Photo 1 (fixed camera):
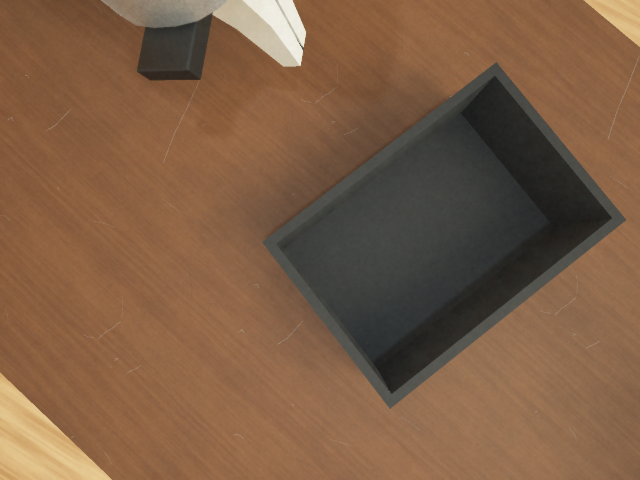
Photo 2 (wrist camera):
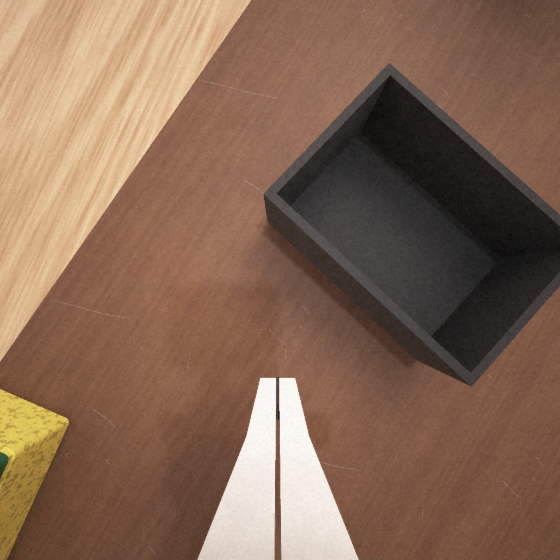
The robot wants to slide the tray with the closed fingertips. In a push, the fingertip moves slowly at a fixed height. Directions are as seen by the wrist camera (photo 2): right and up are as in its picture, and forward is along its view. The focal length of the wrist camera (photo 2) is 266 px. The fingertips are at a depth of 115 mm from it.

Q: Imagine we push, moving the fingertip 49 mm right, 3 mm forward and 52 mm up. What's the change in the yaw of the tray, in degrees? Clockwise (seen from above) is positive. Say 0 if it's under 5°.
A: 0
